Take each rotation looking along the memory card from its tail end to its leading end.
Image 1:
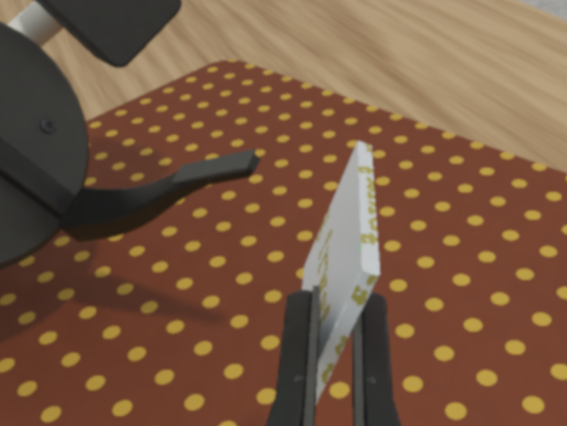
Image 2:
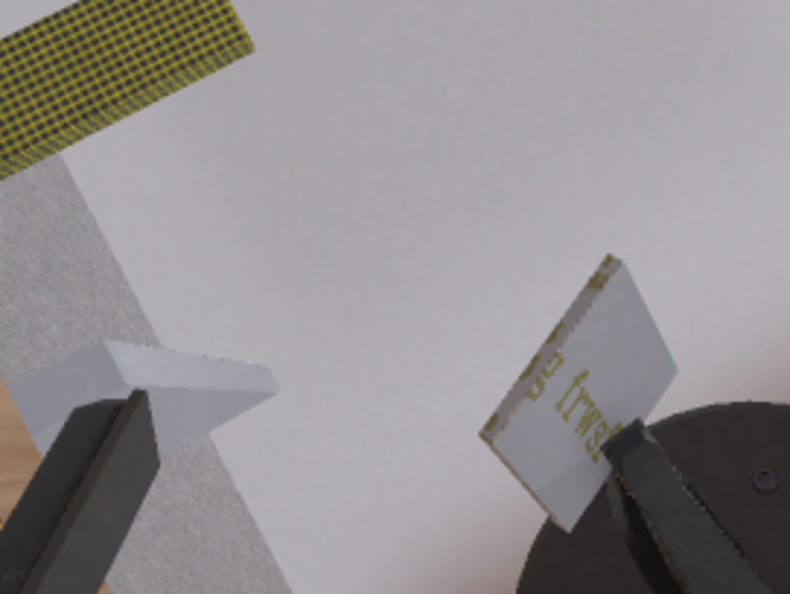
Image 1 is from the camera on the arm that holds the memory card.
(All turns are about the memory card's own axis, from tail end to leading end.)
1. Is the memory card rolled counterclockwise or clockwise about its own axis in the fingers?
clockwise
